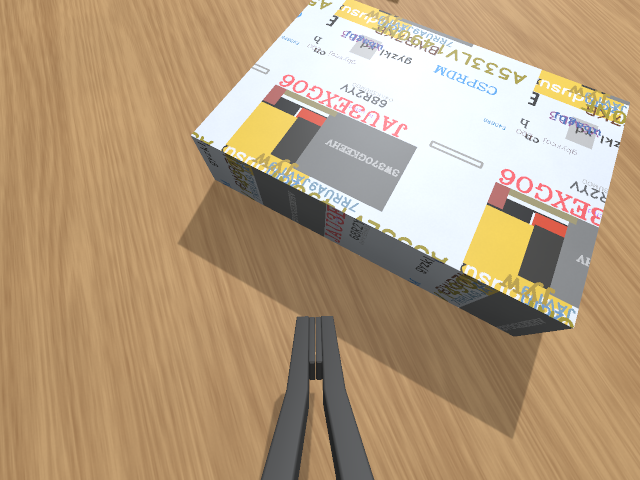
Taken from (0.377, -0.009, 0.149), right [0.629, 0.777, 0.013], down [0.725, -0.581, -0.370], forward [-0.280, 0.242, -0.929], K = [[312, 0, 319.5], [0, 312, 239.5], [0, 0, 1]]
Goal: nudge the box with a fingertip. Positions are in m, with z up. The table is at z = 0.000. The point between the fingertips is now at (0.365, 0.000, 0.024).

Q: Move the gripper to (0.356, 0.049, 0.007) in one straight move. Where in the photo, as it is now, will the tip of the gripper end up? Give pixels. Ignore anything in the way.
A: (382, 249)

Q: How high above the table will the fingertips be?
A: 0.007 m

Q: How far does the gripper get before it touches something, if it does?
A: About 0.041 m

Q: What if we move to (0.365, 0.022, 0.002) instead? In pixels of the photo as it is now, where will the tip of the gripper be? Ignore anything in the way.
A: (352, 299)

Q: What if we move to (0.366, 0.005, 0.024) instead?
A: (325, 317)

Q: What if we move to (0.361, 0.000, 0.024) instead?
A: (308, 316)
